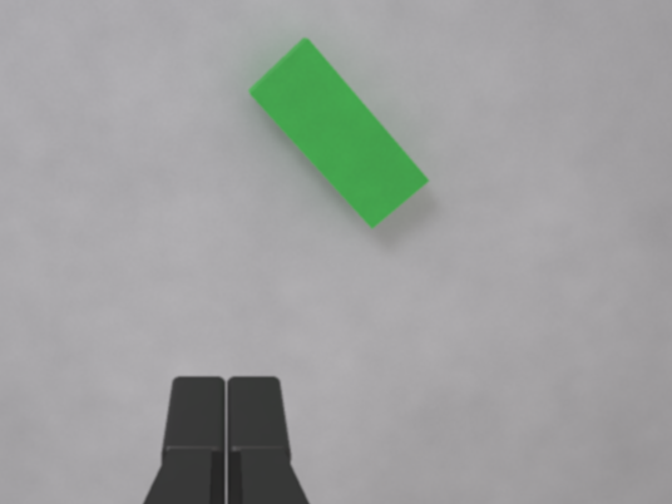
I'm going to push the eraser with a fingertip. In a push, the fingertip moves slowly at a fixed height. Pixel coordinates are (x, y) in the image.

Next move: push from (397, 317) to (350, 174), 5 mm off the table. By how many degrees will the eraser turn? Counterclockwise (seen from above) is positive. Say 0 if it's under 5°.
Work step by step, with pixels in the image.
In the image, it goes mostly up.
The center of mass is at (338, 134).
The push's line passes through the center of mass.
Pushing up, through the center of mass, slides it with almost no turn.
Answer: 0
